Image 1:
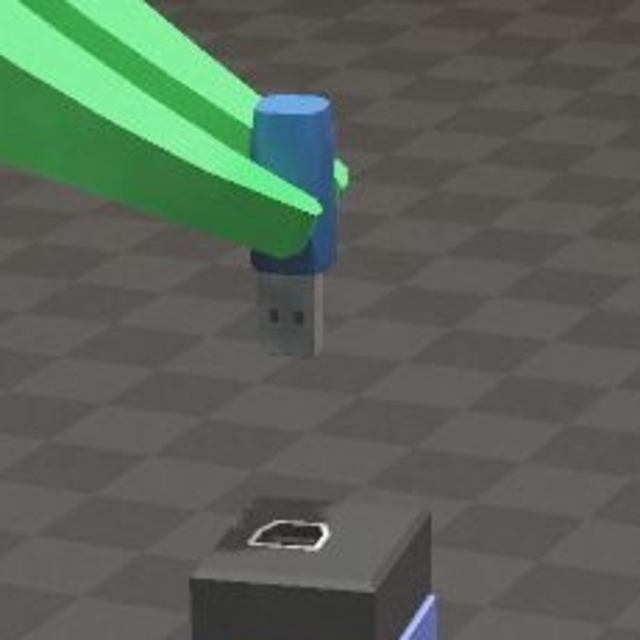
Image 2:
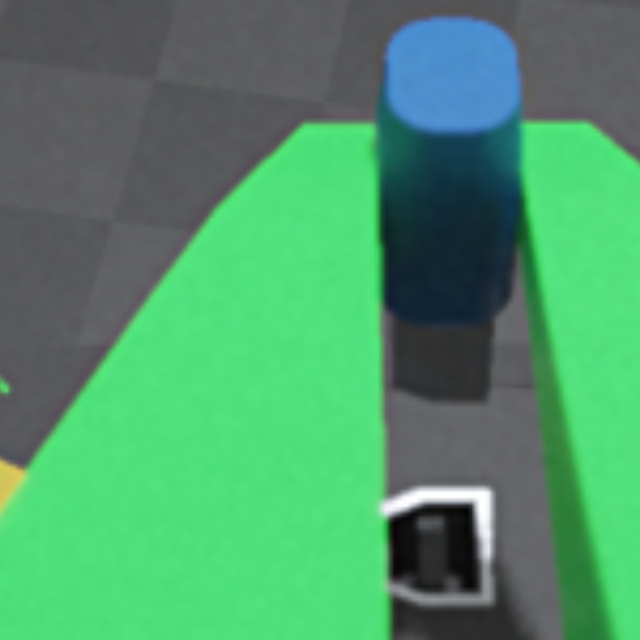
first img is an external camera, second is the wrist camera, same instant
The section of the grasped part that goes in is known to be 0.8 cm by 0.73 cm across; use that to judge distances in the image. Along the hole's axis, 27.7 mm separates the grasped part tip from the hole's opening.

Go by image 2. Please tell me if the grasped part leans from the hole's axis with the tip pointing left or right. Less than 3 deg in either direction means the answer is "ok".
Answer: ok
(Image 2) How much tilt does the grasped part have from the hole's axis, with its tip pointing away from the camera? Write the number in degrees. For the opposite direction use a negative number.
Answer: -1
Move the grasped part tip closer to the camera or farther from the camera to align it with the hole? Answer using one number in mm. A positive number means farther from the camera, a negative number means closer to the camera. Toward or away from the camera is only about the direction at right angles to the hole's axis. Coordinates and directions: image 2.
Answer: -1
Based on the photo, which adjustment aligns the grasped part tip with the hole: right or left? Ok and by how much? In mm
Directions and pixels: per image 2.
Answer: 0 mm
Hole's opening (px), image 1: [291, 534]
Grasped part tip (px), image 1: [294, 347]
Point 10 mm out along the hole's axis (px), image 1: [289, 468]
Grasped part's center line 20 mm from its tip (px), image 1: [292, 207]
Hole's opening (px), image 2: [432, 547]
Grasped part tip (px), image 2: [439, 359]
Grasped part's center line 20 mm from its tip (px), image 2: [446, 202]
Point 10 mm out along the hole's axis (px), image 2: [434, 488]
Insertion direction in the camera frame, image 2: [0.02, 0.69, 0.73]
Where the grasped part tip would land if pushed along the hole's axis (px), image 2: [433, 534]
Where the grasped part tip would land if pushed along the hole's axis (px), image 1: [299, 535]
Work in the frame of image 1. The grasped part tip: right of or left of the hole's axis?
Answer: Right
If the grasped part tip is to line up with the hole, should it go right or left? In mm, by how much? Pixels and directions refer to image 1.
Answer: 1 mm left
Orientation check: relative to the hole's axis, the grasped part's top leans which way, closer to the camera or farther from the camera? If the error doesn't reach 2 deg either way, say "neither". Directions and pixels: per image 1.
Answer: neither
